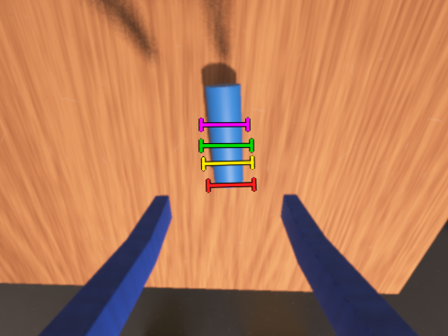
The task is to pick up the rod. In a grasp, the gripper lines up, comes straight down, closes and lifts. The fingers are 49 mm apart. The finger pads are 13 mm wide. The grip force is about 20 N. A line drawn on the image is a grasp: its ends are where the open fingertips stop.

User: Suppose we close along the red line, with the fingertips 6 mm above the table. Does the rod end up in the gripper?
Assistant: No
